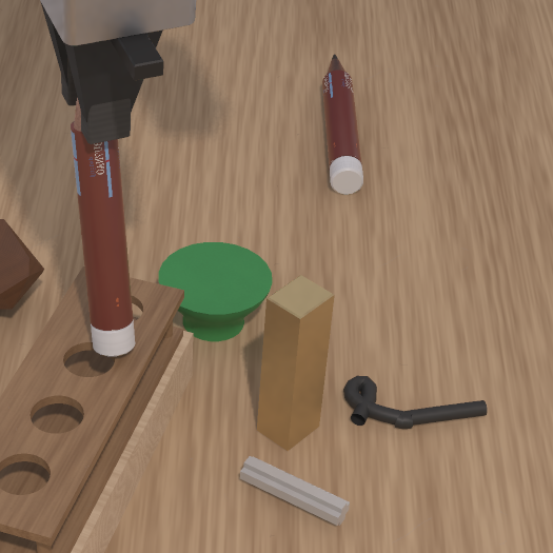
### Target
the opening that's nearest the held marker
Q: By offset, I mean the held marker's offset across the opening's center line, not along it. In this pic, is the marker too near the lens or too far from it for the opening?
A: Too far

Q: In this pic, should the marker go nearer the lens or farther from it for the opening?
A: Nearer

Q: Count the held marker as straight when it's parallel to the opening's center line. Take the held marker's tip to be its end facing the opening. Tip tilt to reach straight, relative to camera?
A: 10° away from the camera.

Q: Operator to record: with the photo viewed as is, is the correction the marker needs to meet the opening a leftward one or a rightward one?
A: Leftward

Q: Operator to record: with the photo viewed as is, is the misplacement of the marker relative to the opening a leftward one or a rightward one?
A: Rightward

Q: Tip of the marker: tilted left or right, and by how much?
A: Right by 3°

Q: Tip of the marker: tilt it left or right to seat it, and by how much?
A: Left by 3°

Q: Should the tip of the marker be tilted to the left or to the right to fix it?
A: The tip should be tilted to the left.
